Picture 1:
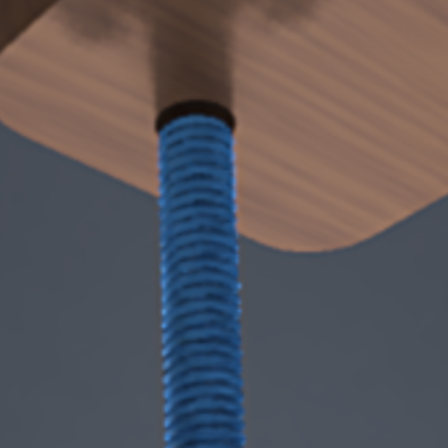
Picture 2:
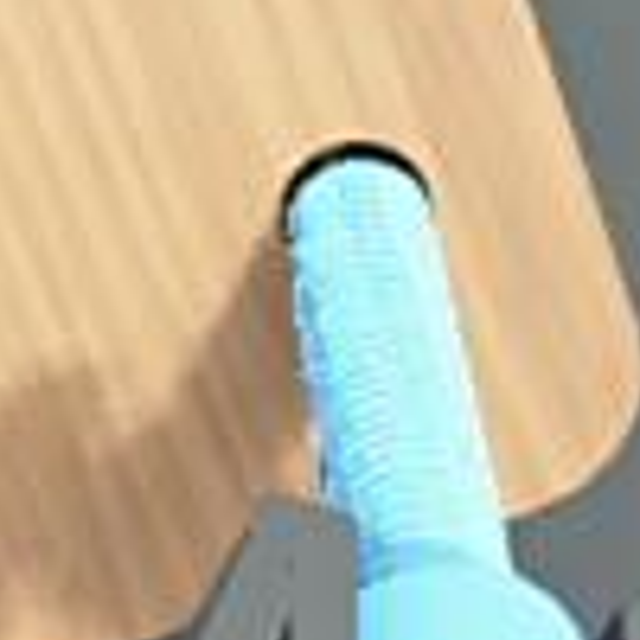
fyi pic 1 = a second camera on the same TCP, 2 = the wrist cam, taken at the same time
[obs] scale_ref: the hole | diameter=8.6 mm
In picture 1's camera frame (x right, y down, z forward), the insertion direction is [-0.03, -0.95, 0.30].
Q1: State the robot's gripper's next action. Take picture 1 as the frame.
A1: It's lined up and straight, so push it straight in.
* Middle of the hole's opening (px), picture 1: (195, 125)
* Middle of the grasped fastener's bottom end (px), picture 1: (195, 137)
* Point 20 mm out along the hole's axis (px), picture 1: (200, 297)
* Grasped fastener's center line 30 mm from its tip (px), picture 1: (204, 402)
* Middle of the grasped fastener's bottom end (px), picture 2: (357, 224)
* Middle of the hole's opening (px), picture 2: (355, 211)
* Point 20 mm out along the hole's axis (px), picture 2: (388, 386)
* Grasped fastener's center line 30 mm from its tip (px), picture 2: (408, 507)
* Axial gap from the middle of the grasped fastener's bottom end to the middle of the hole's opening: 1.5 mm
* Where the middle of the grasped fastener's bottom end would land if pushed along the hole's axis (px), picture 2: (355, 212)
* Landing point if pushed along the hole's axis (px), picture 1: (195, 124)

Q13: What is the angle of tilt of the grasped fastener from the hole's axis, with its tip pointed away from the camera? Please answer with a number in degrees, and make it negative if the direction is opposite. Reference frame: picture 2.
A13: 0
